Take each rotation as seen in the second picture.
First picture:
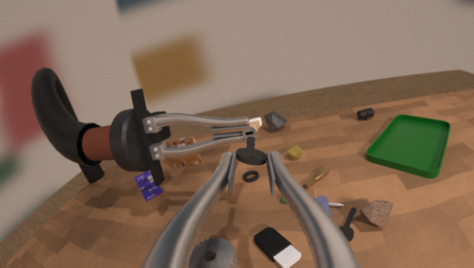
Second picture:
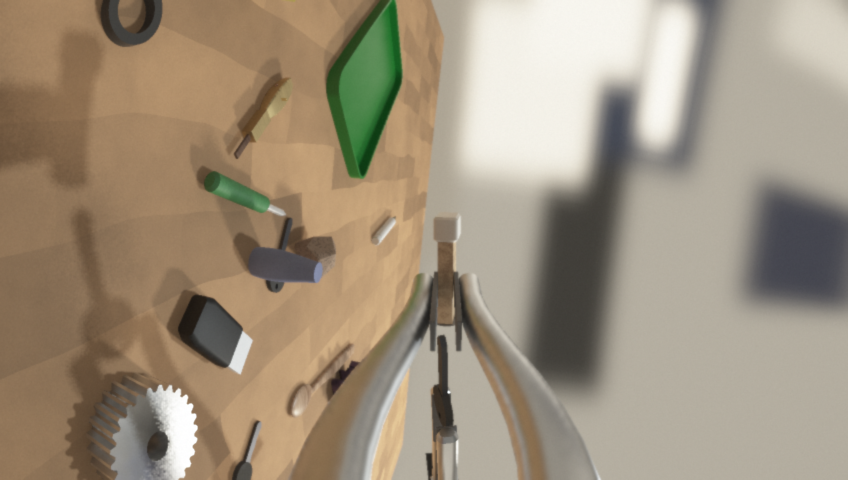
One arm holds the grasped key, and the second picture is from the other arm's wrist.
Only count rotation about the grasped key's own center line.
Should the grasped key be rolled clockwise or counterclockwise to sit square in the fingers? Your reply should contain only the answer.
clockwise
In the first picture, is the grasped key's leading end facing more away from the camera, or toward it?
away
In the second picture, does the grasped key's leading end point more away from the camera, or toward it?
toward
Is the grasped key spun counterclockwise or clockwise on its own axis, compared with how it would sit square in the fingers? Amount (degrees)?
11° counterclockwise
